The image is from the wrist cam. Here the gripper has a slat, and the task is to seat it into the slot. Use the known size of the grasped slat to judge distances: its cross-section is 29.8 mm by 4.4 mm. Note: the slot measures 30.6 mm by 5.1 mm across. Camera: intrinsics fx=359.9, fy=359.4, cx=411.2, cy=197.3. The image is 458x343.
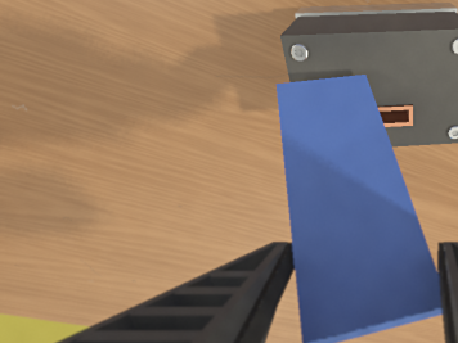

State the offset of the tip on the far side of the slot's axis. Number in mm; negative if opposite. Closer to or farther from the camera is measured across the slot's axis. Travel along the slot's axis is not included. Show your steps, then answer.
Tip at [322, 84], slot at [370, 118]
Gap along the axis ≈ 7.8 mm
Pushed straight in, it lands at [325, 77]
Its miss has a component of 32.3 px towards the camera
Scale that way ≈ 2.57 px/mm
Offset = 32.3 / 2.57 = 12.6 mm
So: -12.6
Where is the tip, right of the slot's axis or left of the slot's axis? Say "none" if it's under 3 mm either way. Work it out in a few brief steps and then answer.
Tip at [322, 84], slot at [370, 118]
Gap along the axis ≈ 7.8 mm
Pushed straight in, it lands at [325, 77]
Its miss has a component of 49.9 px left
Scale that way ≈ 2.73 px/mm
Offset = 49.9 / 2.73 = 18.3 mm
So: Left
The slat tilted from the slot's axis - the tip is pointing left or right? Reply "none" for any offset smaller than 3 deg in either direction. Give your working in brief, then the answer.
Tip at [322, 84]
50 mm back along its center line: [348, 194]
If it were straight, that would be at [300, 154]
The difference has a component of 51.2 px right
At about 4.18 px/mm, that's 51.2 / 4.18 = 12.2 mm
Its rear end leans asin(12.2 / 50) = 14° that way, so its tip points left
So: Left
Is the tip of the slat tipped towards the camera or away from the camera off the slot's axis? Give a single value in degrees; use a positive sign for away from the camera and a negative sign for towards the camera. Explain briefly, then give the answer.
Tip at [322, 84]
50 mm back along its center line: [348, 194]
If it were straight, that would be at [300, 154]
The difference has a component of 39.7 px away from the camera
At about 3.43 px/mm, that's 39.7 / 3.43 = 11.6 mm
Its rear end leans asin(11.6 / 50) = 13° that way, so its tip points towards the camera
So: -13
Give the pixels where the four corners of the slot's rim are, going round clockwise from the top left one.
[329, 114], [409, 109], [409, 122], [331, 126]
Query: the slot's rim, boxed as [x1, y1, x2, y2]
[329, 109, 409, 126]
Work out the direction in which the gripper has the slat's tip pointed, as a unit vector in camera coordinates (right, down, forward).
[-0.28, -0.76, 0.59]
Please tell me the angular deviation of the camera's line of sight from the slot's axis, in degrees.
23 deg
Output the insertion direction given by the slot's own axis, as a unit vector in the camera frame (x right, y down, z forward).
[-0.10, -0.58, 0.81]
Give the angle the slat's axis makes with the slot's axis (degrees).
20 deg
